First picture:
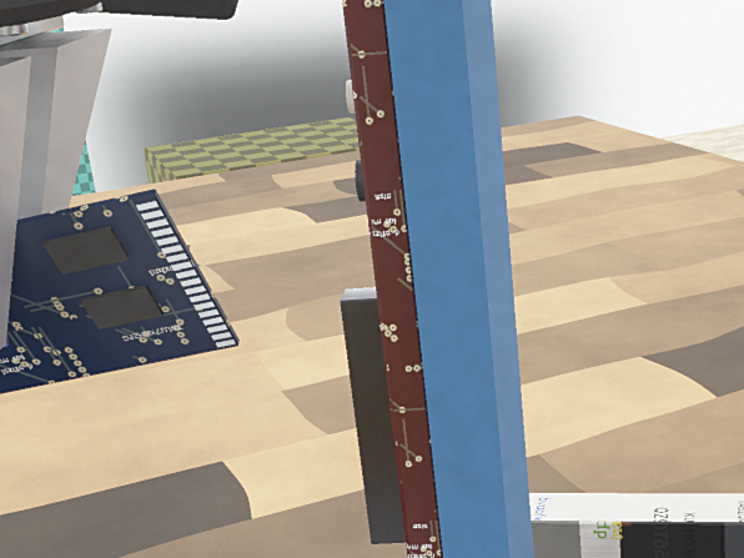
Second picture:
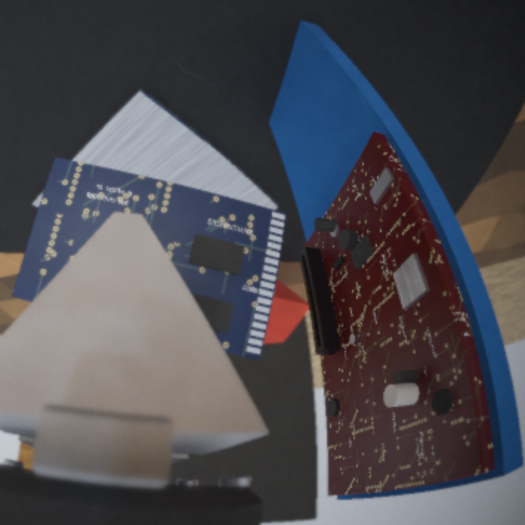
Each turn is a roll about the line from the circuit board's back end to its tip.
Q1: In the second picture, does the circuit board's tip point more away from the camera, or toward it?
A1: away
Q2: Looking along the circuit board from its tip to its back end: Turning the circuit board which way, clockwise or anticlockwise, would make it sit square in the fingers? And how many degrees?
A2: clockwise, 24 deg
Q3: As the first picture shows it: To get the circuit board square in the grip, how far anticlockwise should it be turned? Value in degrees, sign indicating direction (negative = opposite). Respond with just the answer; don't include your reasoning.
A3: -24
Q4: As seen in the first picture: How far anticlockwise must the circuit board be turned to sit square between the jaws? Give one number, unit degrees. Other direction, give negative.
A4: -24
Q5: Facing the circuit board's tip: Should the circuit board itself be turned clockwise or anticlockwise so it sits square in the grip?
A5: clockwise
